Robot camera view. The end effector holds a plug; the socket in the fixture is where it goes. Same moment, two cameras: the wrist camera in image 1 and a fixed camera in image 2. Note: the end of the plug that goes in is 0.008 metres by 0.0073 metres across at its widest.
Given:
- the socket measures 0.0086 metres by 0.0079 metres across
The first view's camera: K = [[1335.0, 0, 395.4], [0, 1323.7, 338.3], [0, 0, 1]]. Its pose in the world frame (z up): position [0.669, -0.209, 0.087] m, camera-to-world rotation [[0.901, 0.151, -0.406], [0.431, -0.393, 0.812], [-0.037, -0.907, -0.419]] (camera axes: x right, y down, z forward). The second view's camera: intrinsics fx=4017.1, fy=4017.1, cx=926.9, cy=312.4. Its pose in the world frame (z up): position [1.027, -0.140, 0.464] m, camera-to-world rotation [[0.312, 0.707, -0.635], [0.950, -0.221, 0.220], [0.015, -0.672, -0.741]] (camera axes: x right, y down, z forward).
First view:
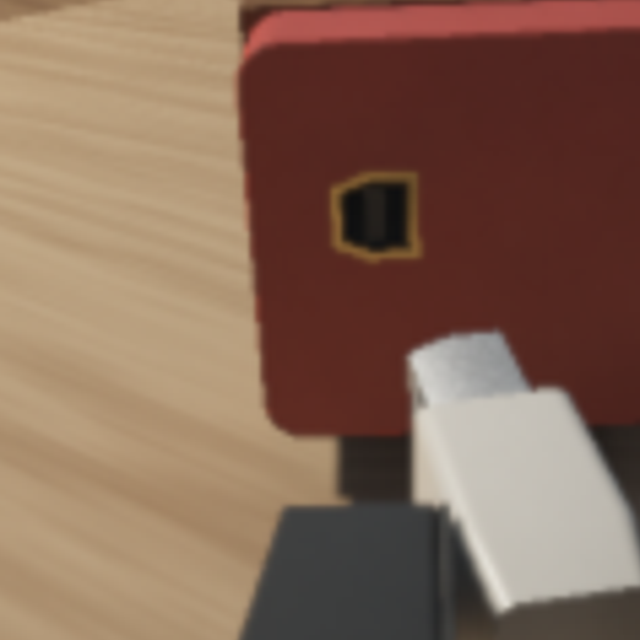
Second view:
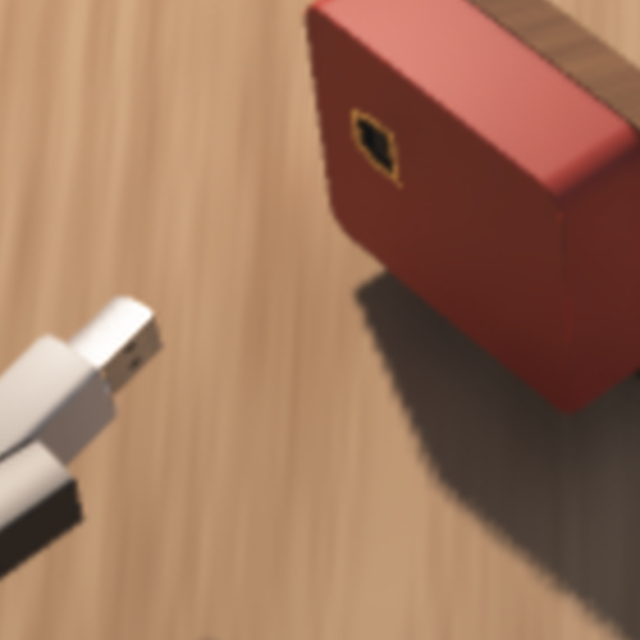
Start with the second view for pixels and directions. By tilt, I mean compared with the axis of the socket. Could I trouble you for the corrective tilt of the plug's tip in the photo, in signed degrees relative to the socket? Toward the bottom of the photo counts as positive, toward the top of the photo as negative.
+11°
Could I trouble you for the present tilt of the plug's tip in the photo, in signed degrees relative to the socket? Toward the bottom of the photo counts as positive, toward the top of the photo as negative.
-11°
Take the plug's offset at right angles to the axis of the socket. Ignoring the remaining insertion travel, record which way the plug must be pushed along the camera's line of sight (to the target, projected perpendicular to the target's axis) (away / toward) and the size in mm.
Away, 6.2 mm
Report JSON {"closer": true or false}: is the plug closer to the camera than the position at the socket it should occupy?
{"closer": true}
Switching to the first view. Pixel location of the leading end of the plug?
(454, 377)
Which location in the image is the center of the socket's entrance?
(375, 216)
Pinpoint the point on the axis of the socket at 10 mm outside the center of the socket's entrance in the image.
(375, 247)
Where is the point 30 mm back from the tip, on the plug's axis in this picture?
(561, 630)
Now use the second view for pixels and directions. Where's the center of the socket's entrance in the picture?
(375, 143)
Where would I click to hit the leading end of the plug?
(140, 318)
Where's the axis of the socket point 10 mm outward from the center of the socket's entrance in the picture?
(322, 176)
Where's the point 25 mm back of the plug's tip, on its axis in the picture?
(19, 436)
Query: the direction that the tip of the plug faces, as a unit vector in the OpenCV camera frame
[0.59, -0.66, 0.47]
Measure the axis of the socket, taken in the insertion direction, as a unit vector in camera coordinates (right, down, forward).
[0.71, -0.52, 0.48]
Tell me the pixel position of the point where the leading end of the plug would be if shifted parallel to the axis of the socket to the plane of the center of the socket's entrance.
(400, 150)
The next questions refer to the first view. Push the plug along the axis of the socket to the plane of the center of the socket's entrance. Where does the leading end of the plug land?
(428, 190)
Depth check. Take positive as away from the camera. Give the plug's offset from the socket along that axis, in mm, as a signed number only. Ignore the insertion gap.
-2.7
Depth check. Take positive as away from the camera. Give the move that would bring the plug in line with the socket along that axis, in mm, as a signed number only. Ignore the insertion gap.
+2.7
